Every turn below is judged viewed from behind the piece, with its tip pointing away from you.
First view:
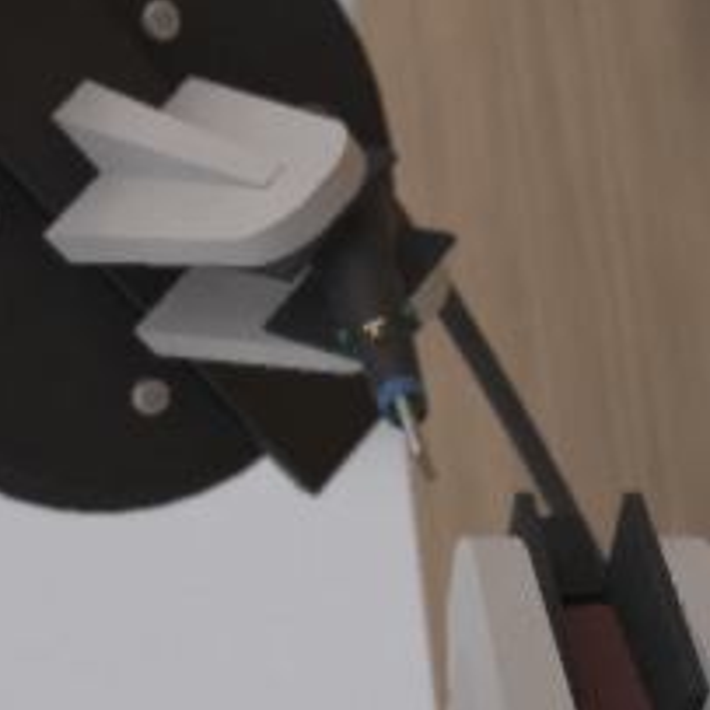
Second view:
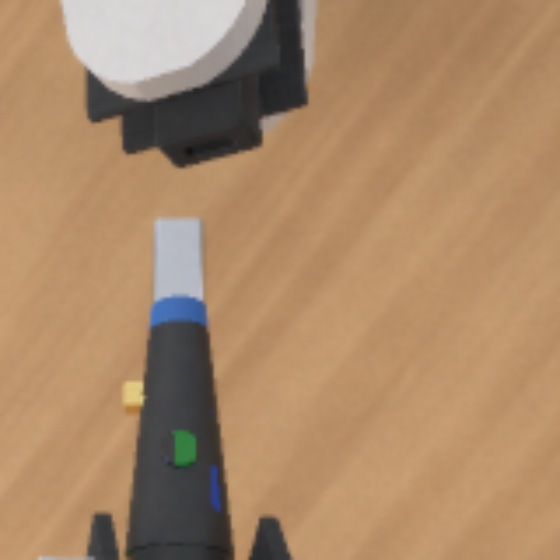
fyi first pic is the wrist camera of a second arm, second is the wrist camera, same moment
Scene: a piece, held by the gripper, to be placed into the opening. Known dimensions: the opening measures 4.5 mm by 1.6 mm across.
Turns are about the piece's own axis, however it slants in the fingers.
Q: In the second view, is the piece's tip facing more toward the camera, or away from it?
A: away
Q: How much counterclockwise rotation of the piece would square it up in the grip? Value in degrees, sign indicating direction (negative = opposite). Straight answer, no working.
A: -11
